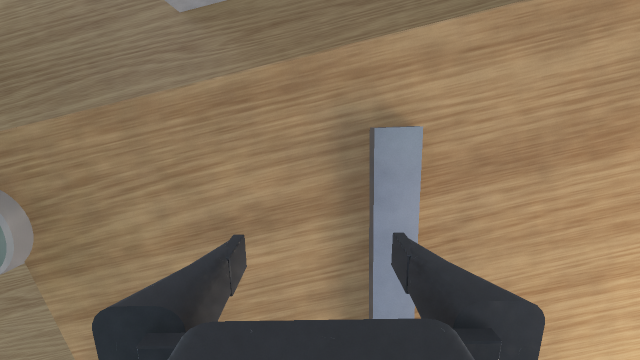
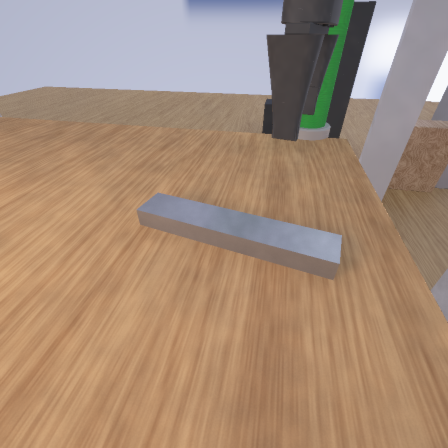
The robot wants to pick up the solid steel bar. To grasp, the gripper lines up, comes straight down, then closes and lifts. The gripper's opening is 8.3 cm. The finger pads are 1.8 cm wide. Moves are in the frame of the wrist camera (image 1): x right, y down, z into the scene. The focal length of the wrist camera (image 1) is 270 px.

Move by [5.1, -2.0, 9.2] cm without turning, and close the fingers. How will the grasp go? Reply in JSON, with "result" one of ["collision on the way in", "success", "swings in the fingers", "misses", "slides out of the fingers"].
{"result": "swings in the fingers"}

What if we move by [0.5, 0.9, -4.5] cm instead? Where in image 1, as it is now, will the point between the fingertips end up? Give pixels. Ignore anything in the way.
[330, 302]

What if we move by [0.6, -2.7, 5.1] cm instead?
[327, 197]

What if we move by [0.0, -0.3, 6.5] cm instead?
[318, 225]

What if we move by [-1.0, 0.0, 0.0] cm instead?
[300, 250]
